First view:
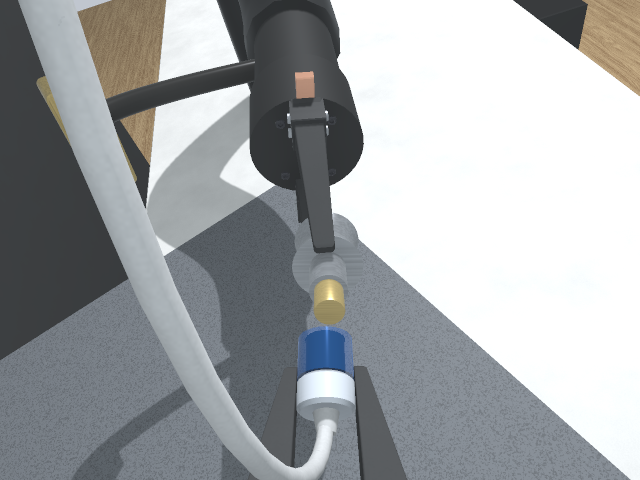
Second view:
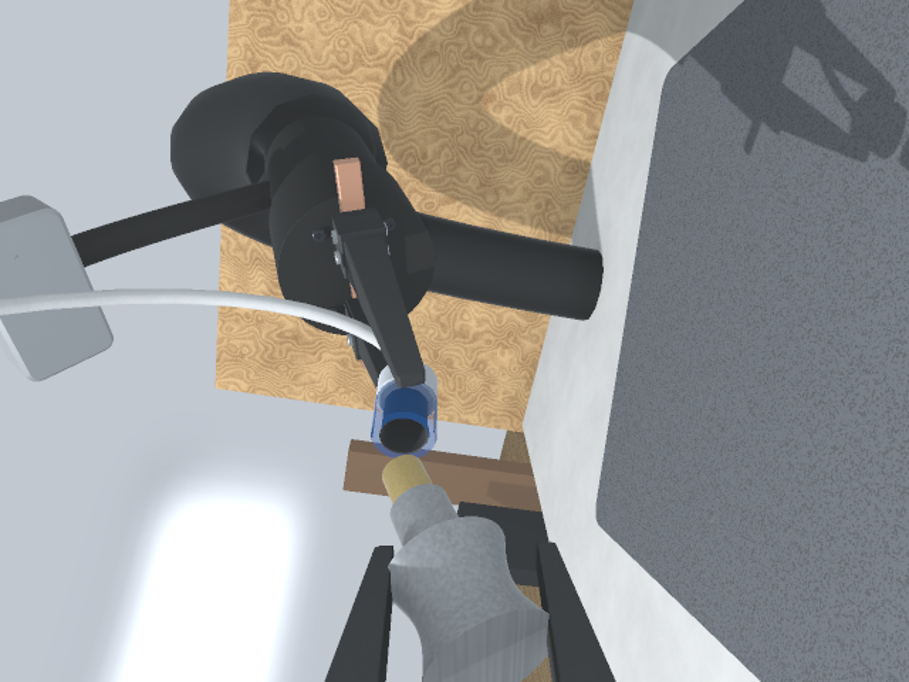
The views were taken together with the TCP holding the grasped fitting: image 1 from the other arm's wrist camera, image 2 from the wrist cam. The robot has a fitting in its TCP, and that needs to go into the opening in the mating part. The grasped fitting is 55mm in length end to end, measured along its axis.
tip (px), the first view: [329, 312]
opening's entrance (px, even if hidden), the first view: [325, 340]
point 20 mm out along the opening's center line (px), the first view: [324, 290]
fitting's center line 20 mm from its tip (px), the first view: [328, 281]
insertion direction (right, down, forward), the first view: [0.01, 0.75, -0.66]
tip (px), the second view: [401, 470]
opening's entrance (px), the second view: [403, 436]
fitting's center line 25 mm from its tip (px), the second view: [436, 544]
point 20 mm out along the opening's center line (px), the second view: [399, 493]
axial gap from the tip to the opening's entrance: 10.8 mm
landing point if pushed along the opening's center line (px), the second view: [404, 441]
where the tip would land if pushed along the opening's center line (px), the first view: [330, 340]
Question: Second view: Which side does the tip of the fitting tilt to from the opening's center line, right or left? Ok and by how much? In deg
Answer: 22° left
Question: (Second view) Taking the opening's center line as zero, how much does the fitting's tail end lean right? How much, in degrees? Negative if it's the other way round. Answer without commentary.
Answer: 22
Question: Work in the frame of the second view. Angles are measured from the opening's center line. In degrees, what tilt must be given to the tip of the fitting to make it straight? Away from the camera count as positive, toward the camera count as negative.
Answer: -3°
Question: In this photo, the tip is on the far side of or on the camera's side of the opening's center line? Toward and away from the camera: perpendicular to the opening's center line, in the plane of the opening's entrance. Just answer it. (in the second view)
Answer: far side
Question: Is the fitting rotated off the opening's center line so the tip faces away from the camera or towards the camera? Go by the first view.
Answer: towards
